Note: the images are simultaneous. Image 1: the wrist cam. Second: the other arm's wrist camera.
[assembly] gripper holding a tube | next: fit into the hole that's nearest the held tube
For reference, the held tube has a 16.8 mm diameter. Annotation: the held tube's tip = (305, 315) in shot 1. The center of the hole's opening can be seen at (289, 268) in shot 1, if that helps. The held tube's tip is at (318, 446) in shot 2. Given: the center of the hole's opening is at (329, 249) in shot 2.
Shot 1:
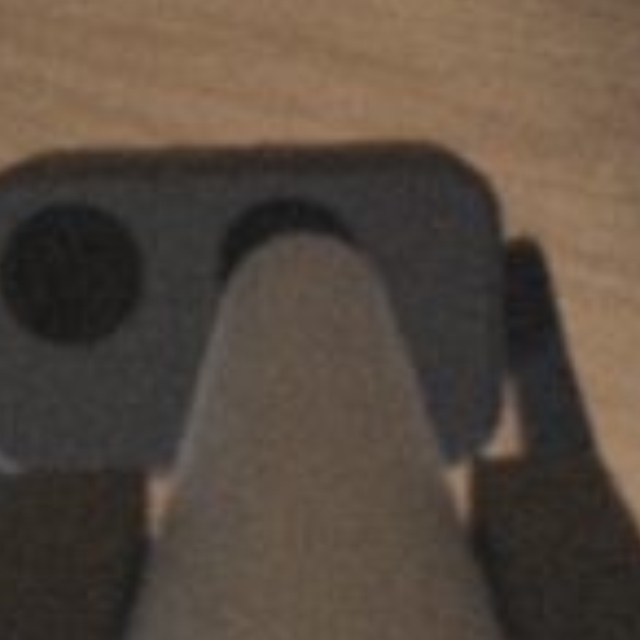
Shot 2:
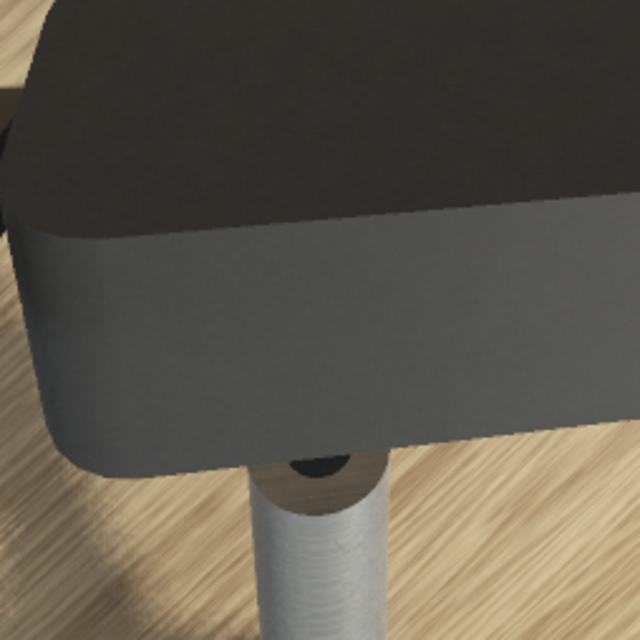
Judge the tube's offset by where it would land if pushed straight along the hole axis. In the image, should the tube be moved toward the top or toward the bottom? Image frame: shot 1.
Top

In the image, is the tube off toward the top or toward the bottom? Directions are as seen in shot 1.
Bottom

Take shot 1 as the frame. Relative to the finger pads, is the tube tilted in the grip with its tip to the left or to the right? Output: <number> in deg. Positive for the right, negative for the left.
0.0
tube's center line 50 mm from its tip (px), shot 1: (307, 420)
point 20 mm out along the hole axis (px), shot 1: (288, 292)
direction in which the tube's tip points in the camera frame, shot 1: [-0.05, -0.07, 1.00]
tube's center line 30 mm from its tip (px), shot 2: (322, 599)
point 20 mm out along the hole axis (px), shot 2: (332, 381)
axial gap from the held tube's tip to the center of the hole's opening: 29.5 mm
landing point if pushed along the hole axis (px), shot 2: (313, 257)
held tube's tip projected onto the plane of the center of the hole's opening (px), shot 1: (304, 276)
